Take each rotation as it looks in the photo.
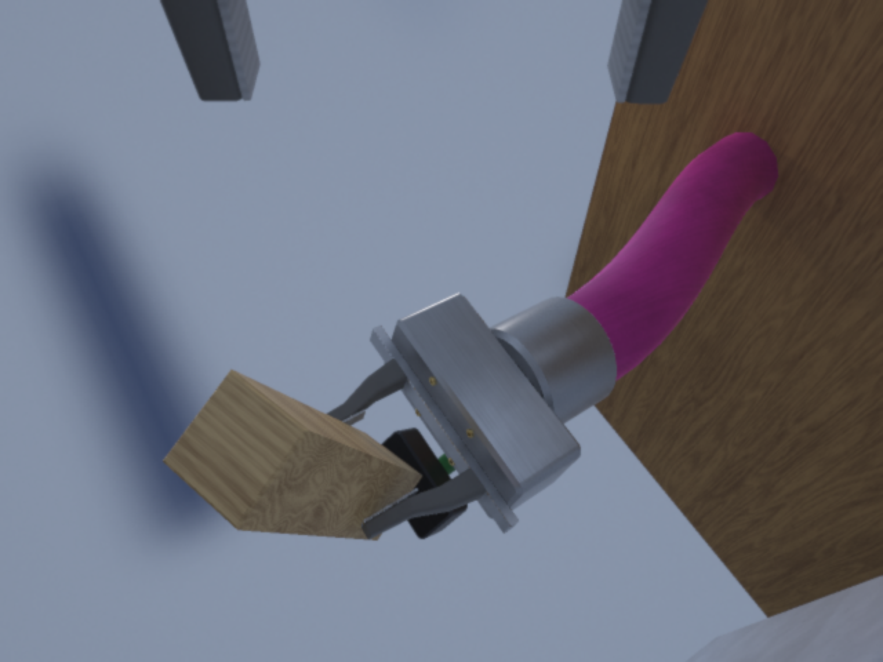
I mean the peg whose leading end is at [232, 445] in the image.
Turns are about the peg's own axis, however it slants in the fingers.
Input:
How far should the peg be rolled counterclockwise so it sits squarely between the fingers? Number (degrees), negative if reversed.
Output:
-19
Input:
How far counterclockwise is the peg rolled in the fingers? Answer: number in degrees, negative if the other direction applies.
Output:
19
